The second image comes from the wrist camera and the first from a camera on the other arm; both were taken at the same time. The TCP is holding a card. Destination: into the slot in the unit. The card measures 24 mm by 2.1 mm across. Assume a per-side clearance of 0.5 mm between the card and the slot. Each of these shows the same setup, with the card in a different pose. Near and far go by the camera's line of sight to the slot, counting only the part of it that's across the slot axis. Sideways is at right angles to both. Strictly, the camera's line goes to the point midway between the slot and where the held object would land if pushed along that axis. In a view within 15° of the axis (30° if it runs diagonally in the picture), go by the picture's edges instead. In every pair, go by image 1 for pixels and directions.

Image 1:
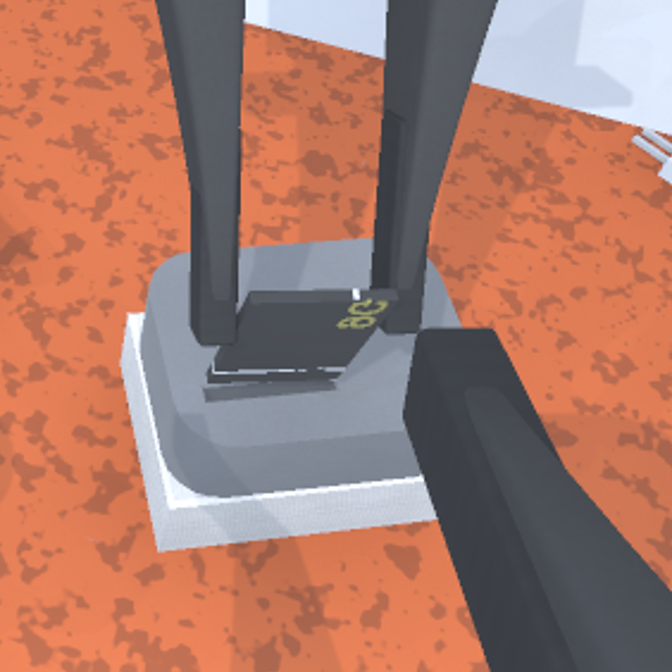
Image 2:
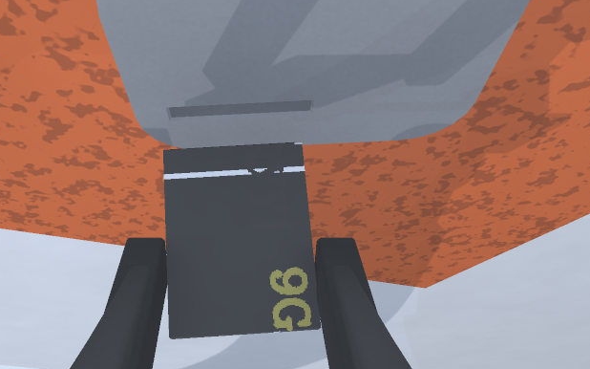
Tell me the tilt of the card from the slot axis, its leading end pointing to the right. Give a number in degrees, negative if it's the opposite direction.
-7

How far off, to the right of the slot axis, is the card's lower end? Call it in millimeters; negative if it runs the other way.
-0.5

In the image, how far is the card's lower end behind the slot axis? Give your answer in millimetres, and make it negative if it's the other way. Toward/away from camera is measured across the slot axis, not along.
-2.3

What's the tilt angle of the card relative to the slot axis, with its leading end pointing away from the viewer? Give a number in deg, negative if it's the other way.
8

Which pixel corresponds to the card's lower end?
x=271, y=376

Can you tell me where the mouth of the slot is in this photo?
x=270, y=387

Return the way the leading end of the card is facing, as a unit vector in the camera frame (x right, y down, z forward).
[-0.14, 0.45, 0.88]

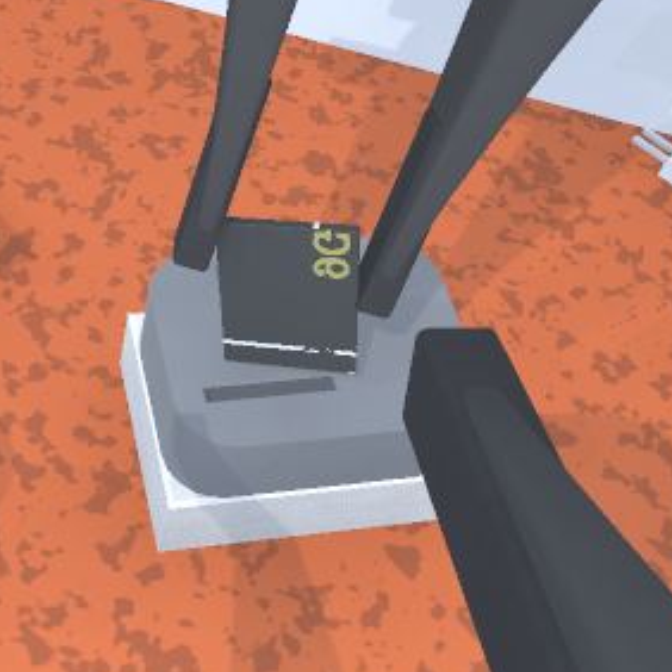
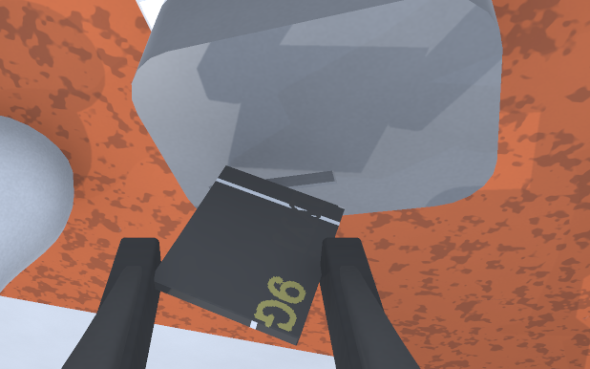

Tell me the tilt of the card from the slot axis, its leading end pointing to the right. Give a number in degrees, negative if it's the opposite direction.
15

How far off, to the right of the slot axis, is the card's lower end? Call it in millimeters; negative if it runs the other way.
1.8

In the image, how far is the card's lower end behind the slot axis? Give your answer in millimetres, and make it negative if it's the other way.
3.8

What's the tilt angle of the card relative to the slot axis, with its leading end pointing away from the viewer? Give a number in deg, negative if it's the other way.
-9

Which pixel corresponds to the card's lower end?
x=289, y=364

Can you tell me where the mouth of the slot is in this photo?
x=270, y=387

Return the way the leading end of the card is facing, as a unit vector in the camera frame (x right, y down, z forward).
[0.12, 0.77, 0.63]

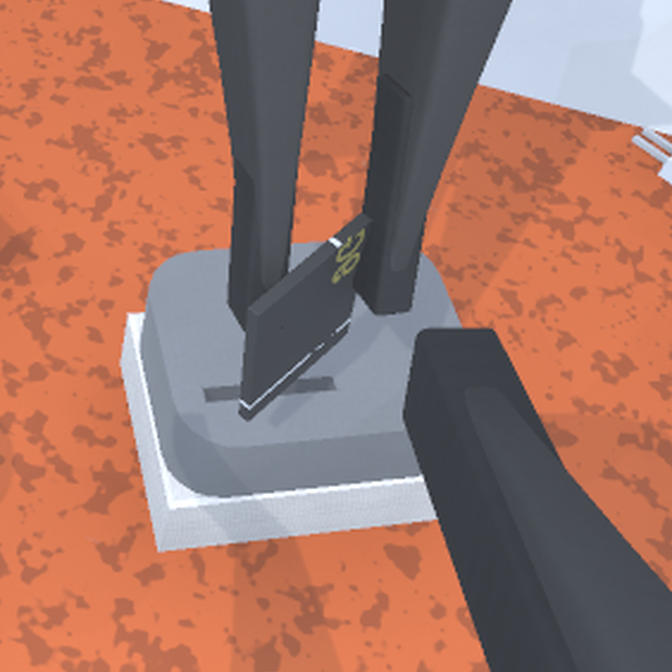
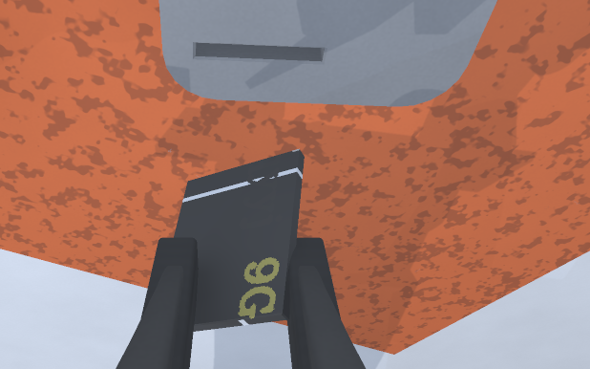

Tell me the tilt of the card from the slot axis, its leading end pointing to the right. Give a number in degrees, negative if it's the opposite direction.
6

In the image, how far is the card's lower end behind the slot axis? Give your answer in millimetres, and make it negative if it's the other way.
-10.4

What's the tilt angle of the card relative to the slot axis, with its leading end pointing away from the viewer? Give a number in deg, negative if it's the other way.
6

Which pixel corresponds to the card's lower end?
x=293, y=374

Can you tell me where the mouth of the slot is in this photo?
x=270, y=387

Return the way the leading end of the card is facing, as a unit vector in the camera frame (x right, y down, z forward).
[0.05, 0.55, 0.83]

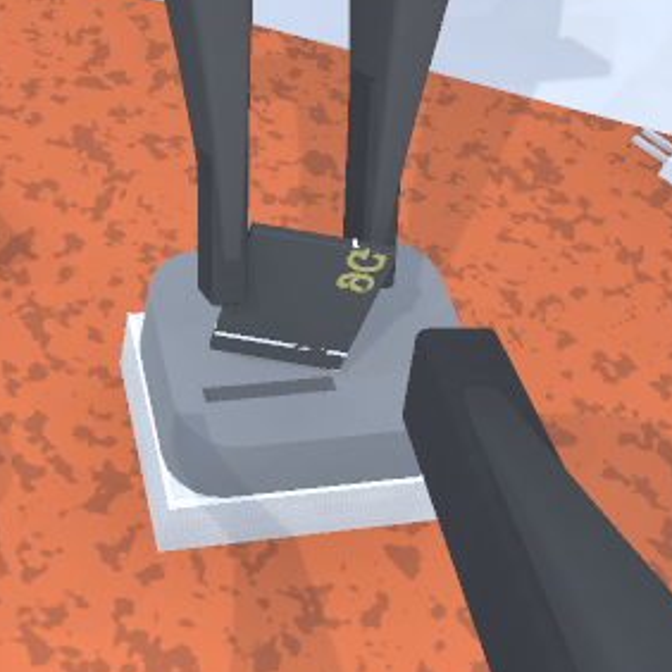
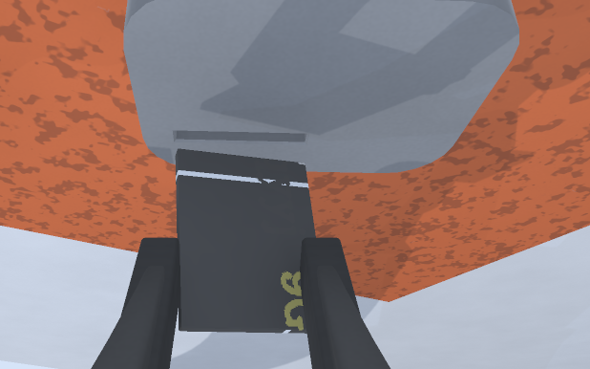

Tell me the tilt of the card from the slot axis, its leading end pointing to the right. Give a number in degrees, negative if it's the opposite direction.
-3

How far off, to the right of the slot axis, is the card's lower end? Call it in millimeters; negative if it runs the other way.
-1.3

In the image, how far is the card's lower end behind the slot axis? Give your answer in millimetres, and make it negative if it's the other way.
2.4

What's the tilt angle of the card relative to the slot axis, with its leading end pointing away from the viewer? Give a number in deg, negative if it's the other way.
-3

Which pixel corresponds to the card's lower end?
x=274, y=356

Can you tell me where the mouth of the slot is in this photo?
x=270, y=387

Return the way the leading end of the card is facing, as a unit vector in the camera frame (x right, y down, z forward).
[-0.14, 0.63, 0.76]

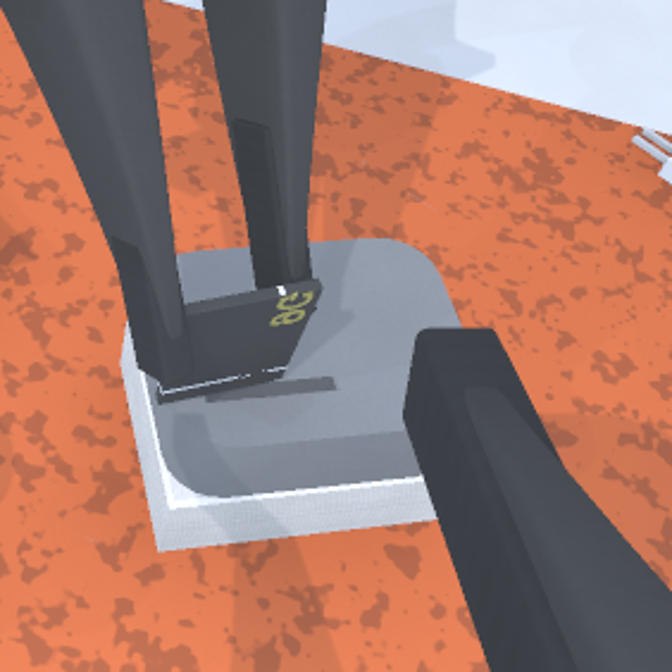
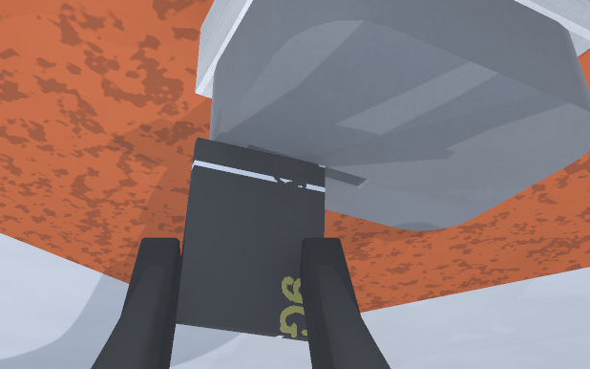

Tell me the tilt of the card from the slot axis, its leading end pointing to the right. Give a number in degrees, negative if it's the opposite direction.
-2

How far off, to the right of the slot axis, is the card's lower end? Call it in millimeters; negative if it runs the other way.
-9.1

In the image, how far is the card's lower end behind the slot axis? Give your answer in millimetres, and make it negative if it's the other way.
-3.9

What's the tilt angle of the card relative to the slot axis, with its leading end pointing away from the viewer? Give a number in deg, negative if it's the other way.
5

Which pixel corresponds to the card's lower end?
x=218, y=387

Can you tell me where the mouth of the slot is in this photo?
x=270, y=387

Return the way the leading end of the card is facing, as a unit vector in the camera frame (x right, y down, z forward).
[-0.09, 0.52, 0.85]
